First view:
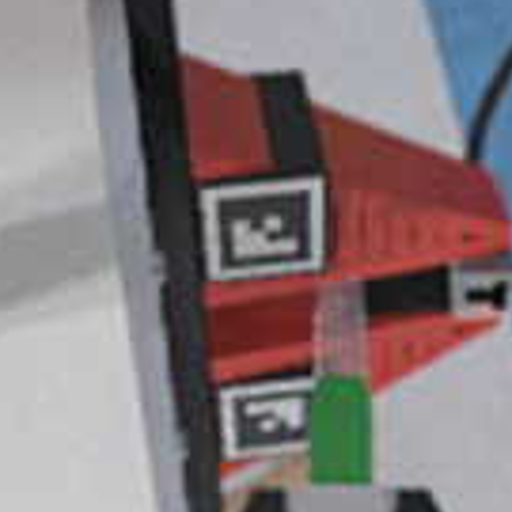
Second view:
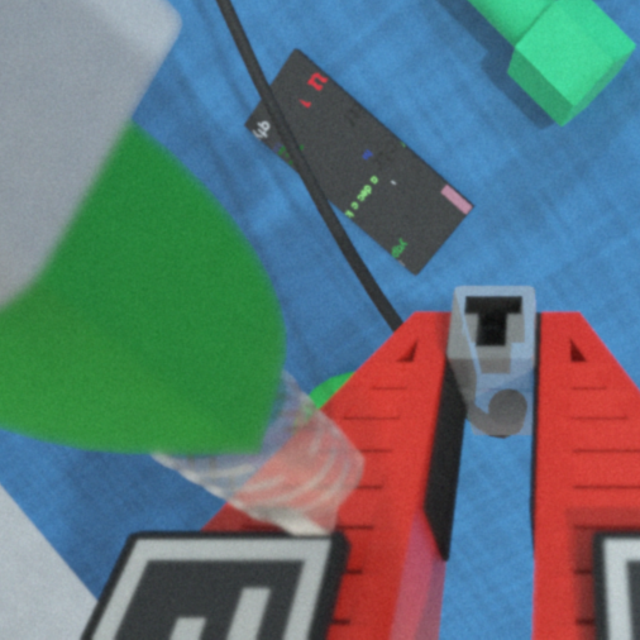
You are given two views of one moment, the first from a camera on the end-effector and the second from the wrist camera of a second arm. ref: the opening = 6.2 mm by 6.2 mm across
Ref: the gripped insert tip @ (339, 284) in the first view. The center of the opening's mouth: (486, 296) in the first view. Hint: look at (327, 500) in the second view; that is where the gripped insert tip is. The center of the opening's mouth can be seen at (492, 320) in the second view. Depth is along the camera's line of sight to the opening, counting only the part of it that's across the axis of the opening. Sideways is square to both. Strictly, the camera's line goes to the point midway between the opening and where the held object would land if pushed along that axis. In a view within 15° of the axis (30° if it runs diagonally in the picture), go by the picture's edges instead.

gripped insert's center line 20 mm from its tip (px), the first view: (340, 400)
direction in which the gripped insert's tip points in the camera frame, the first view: [0.00, -0.62, 0.79]
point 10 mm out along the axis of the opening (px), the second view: (482, 267)
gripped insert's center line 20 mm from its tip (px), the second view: (200, 394)
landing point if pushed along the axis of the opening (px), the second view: (358, 527)
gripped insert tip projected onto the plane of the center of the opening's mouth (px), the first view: (340, 240)
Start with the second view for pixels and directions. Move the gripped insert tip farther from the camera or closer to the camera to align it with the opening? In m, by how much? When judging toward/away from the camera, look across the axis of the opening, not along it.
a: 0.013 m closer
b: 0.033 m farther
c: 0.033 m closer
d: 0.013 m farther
d
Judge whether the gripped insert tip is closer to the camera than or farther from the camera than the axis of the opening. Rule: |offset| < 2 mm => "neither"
closer
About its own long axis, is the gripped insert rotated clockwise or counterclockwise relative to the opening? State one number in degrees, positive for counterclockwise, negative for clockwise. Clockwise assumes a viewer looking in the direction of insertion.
0
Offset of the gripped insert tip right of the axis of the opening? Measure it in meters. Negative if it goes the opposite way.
-0.019
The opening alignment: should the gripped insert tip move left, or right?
right
